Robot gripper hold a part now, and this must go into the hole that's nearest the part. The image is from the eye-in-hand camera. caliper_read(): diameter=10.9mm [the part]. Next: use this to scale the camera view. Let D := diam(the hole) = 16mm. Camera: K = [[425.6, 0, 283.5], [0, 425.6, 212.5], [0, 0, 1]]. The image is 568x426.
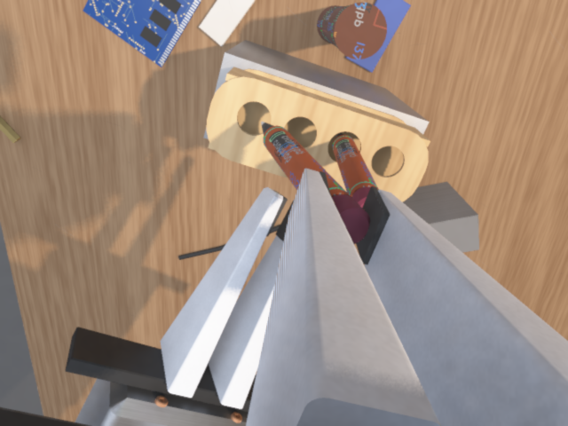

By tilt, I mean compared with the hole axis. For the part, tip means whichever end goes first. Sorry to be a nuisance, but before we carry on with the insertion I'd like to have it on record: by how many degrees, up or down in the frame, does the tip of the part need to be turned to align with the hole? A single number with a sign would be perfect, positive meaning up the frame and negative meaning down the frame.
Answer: -2°
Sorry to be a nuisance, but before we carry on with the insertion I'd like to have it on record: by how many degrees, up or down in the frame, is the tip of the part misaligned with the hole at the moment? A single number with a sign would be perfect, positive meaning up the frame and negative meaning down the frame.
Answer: +2°
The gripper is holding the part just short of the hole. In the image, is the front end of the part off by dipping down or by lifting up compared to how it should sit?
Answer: up
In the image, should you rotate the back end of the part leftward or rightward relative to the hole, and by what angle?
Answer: Leftward, 16°
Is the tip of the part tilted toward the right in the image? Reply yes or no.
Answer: no
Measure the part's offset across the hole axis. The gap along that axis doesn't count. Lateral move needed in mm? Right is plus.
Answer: -4 mm
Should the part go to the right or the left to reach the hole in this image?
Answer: The left
